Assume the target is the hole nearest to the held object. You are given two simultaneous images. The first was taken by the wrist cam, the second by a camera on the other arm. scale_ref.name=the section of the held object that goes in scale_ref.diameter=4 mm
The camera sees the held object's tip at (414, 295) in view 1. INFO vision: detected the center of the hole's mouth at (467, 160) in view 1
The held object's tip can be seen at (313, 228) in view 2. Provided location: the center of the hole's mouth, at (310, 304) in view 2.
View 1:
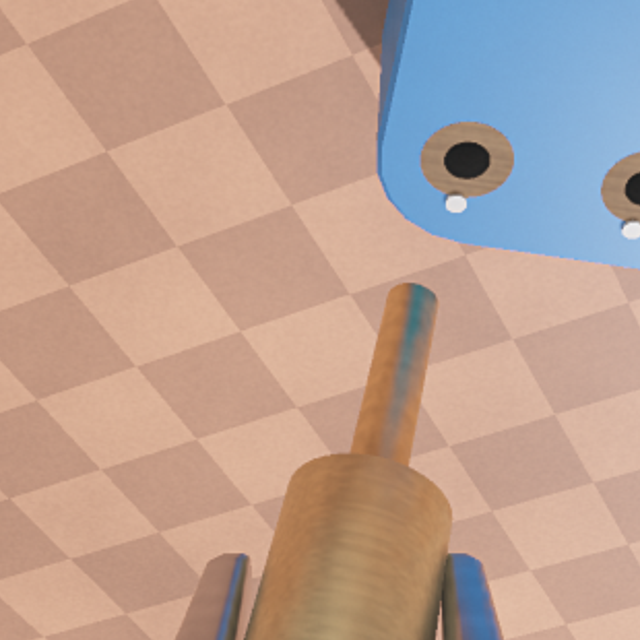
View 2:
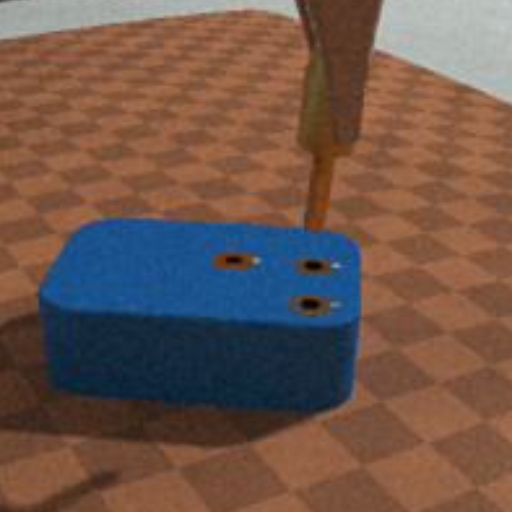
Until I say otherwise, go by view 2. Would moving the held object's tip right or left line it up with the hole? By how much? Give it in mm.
right, 0.4 mm
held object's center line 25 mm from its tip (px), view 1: (346, 614)
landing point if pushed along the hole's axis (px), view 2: (307, 316)
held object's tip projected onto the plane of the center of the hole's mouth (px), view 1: (414, 149)
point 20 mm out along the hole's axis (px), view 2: (316, 212)

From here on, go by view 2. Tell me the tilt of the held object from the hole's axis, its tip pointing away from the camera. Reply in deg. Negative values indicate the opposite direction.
8
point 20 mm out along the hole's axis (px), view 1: (477, 317)
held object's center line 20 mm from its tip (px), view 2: (328, 133)
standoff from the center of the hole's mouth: 19.0 mm

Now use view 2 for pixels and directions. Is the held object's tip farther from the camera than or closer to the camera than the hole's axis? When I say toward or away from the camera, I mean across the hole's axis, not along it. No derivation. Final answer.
closer

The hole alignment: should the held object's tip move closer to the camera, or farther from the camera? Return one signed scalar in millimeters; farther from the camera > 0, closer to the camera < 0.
5.0
